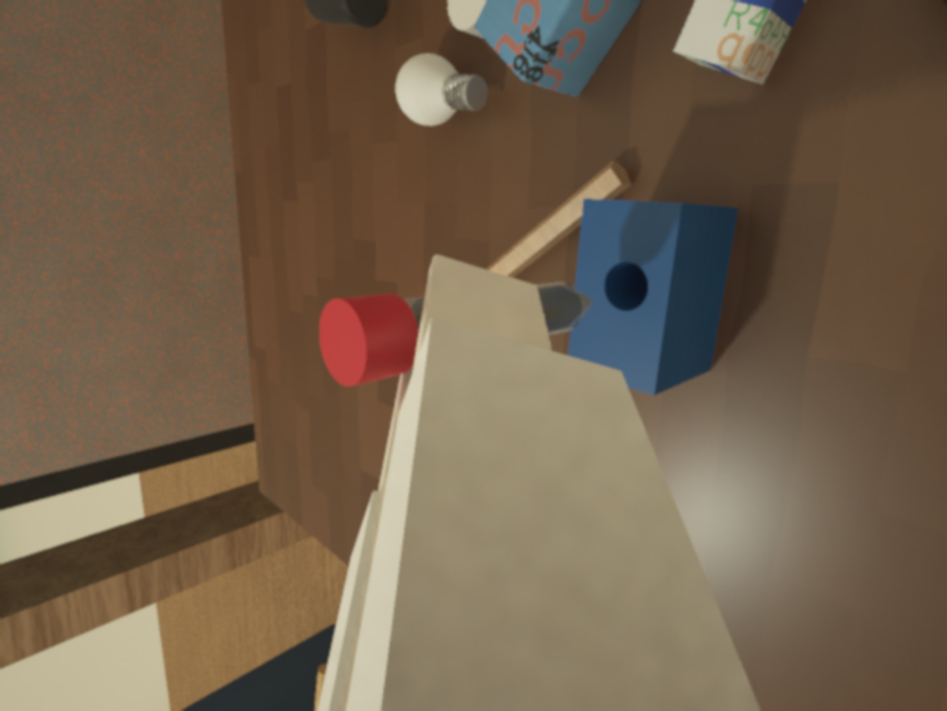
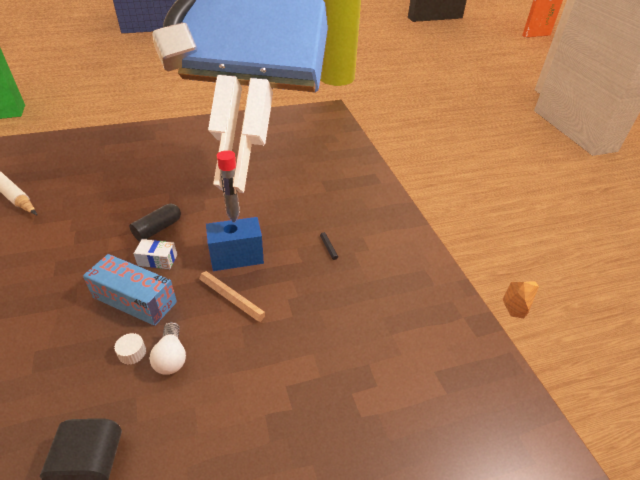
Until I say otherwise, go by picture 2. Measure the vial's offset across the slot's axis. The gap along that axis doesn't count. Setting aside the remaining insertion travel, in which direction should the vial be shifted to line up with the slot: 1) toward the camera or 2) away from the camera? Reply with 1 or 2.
2
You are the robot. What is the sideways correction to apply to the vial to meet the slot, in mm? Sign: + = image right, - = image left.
-3.9 mm
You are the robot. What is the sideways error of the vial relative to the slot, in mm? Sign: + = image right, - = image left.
+3.9 mm
